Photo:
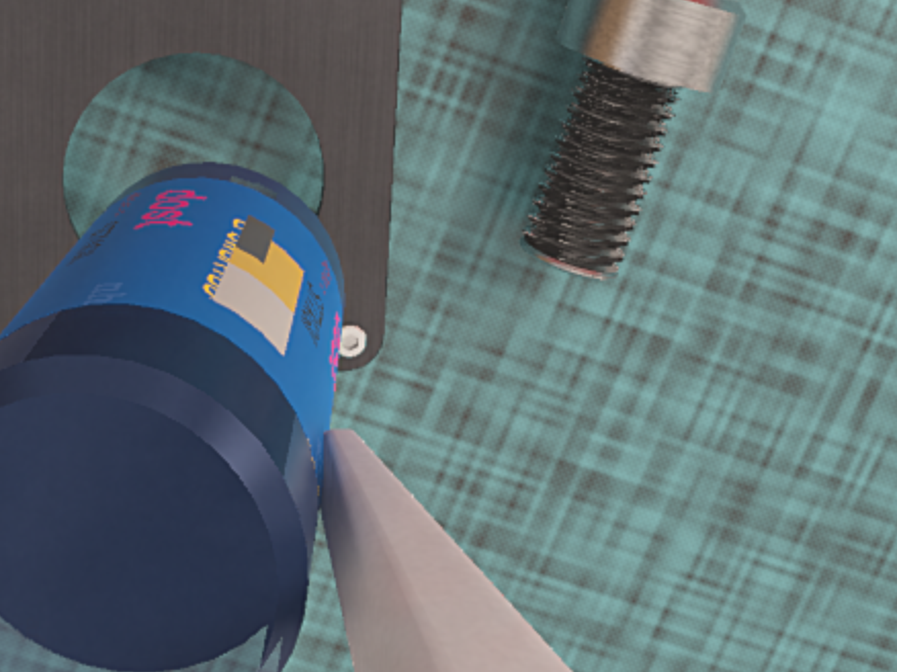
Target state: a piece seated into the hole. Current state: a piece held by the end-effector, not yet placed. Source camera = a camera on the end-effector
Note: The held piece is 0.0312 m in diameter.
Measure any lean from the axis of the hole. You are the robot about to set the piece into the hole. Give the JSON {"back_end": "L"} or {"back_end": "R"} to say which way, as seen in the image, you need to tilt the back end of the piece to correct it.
{"back_end": "R"}
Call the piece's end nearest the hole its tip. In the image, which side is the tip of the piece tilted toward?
Right
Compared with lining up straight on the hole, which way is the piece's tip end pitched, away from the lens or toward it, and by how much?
Away from the lens, 4°
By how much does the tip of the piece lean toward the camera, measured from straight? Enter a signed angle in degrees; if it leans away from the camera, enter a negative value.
-4°
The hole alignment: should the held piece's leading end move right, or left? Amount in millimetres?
left, 0.4 mm
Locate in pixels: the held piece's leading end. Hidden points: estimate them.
(212, 288)
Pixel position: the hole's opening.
(194, 181)
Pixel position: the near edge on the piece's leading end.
(197, 175)
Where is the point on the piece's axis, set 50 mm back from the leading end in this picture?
(131, 471)
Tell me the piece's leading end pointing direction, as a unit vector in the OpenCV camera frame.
[0.15, -0.15, 0.98]
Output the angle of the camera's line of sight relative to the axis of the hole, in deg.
16°
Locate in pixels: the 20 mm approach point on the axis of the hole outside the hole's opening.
(199, 223)
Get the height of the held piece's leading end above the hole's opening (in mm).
43.0 mm
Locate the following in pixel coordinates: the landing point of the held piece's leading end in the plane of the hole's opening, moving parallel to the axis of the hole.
(197, 185)
